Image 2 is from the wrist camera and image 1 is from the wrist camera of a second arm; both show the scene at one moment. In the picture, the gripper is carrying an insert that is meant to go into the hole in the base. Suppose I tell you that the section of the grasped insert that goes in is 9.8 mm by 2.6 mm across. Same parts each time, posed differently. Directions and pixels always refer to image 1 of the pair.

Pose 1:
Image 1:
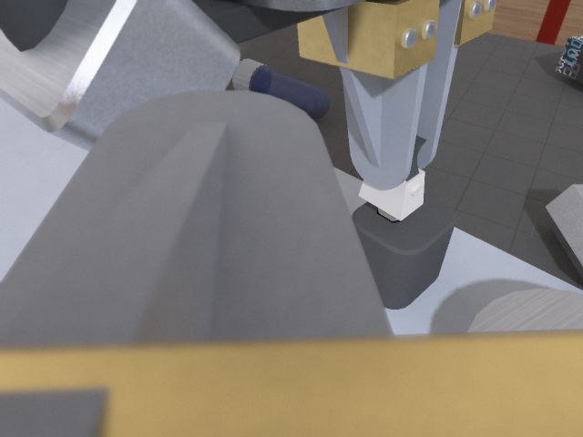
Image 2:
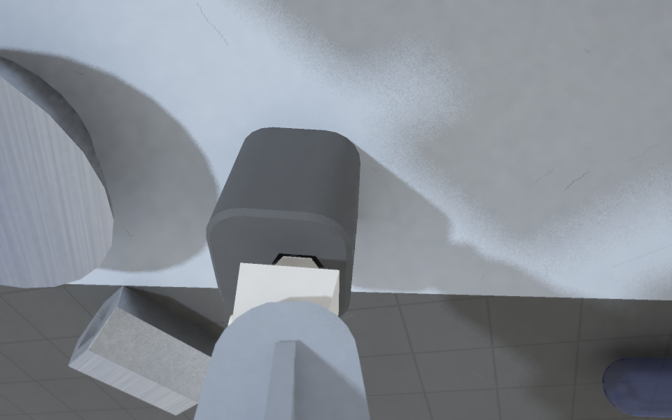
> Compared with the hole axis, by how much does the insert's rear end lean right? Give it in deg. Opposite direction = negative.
0
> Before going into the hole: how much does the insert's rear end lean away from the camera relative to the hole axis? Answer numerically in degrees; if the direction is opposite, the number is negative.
0
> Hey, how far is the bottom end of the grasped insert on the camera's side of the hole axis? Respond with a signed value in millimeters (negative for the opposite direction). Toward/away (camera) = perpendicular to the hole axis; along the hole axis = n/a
0.0

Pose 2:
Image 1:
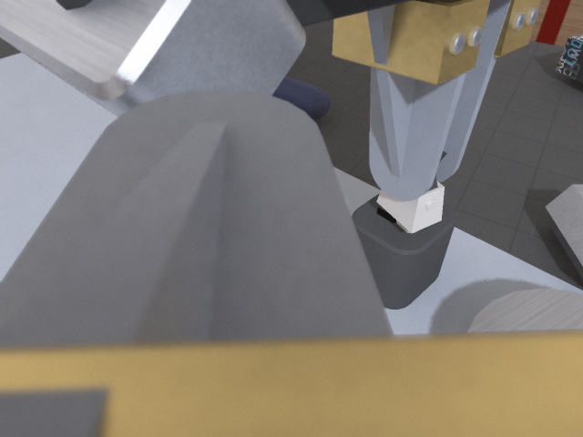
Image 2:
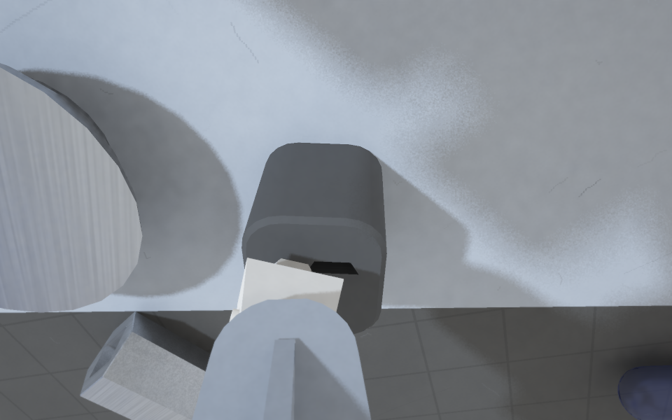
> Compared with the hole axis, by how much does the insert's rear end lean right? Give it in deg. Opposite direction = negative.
0
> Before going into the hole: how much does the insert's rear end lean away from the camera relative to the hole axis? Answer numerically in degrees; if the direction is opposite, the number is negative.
0
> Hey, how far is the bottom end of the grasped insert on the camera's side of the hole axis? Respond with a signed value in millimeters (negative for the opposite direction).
4.4

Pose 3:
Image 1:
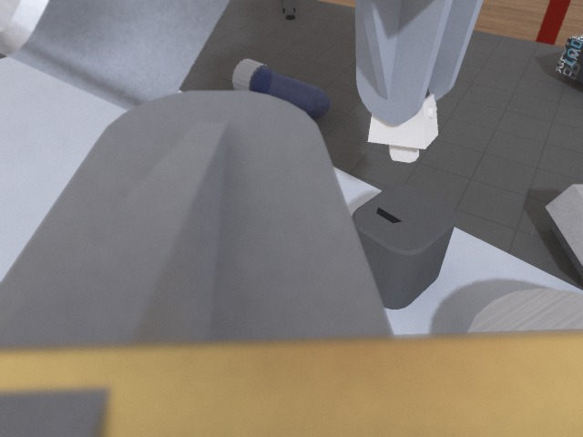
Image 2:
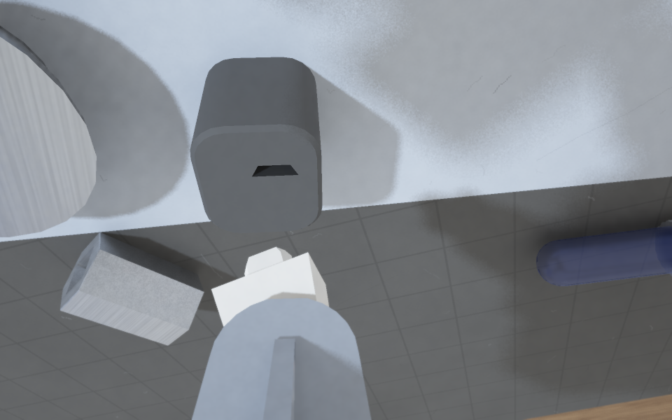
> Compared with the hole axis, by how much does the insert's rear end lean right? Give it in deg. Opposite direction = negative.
-8
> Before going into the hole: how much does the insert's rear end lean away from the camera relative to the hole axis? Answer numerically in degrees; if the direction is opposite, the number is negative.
10
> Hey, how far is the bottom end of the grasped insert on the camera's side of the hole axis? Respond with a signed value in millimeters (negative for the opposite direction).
0.8

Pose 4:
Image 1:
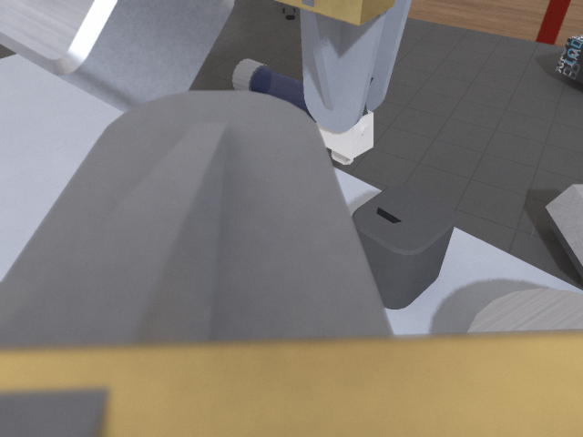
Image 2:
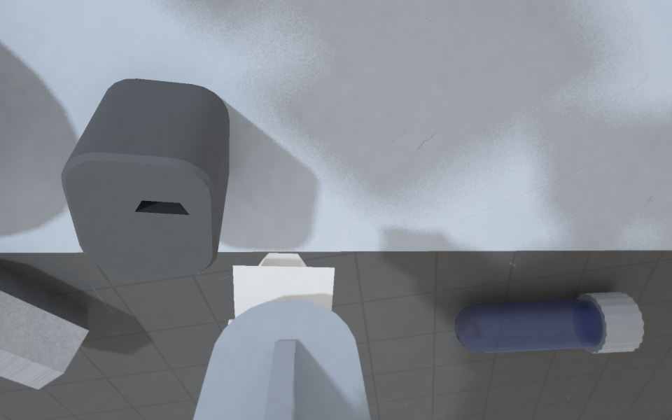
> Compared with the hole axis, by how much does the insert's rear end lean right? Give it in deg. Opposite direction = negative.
2
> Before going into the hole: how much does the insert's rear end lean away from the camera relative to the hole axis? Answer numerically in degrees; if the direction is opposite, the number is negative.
3
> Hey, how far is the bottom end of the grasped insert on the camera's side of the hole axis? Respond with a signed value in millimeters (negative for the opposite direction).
-15.5

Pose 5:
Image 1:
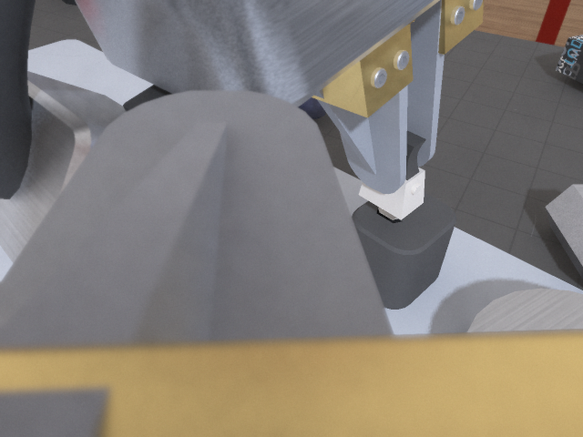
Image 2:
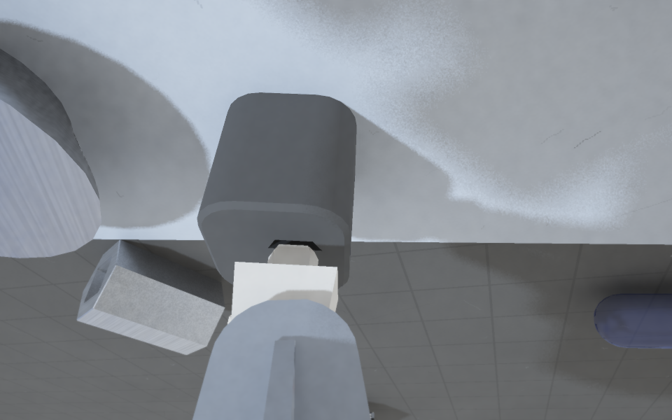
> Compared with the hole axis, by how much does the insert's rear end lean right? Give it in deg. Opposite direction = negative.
0
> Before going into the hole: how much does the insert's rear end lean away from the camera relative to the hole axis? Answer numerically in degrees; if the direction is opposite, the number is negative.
0
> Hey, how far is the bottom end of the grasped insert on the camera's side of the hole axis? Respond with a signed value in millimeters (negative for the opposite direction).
0.0
